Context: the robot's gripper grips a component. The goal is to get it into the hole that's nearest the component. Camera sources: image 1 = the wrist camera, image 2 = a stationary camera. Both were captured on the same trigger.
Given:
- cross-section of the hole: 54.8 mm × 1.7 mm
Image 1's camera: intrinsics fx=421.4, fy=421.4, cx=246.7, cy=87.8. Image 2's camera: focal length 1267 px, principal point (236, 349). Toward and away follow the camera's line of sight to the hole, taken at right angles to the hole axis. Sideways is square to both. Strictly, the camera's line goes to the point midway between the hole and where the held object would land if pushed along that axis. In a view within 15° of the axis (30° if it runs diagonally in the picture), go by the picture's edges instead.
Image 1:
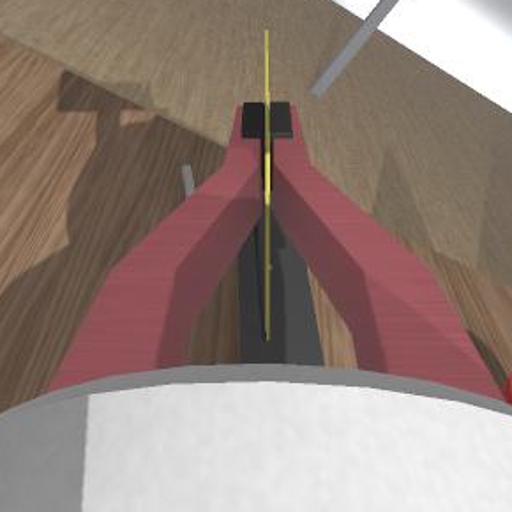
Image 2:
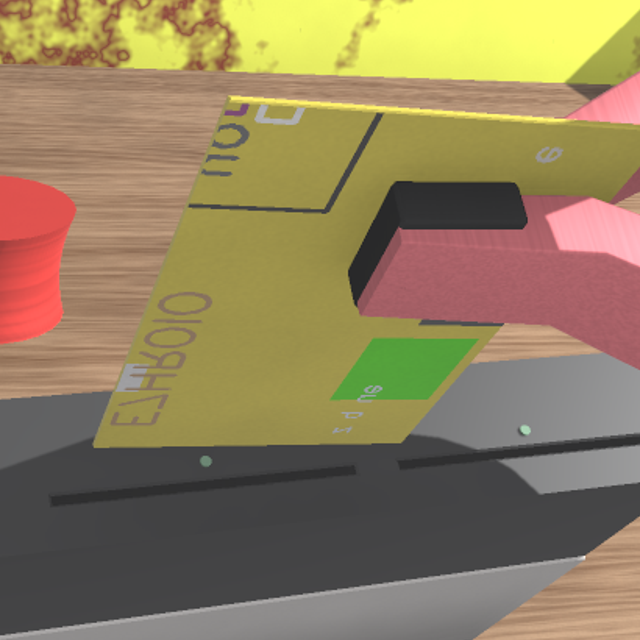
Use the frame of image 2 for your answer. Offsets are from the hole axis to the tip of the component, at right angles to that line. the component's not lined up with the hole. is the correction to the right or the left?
to the left

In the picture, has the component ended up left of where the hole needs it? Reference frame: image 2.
No

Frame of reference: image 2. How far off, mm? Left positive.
-2.6 mm

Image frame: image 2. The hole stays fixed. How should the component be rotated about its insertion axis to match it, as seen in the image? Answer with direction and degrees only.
counterclockwise 4 degrees

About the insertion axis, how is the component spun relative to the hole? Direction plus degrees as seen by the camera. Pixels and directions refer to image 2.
CW 4°

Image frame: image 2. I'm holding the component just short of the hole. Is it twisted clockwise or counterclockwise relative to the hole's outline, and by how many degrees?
Clockwise, 4 degrees.

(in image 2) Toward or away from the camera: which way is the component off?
Away from the camera
